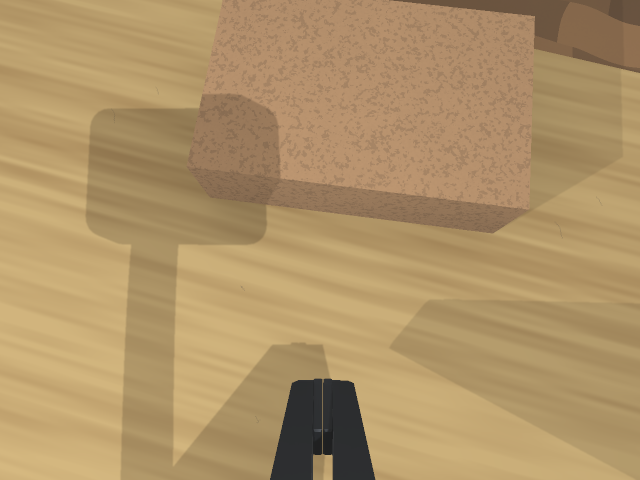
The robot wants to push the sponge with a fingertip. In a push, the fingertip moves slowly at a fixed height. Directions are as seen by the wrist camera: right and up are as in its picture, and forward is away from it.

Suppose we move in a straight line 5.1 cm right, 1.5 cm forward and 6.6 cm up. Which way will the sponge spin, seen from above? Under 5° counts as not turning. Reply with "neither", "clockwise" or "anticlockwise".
anticlockwise

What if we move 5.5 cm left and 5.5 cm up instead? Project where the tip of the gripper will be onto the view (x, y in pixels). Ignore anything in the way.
(121, 190)

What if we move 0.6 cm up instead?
(322, 368)

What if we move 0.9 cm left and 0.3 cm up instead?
(291, 380)
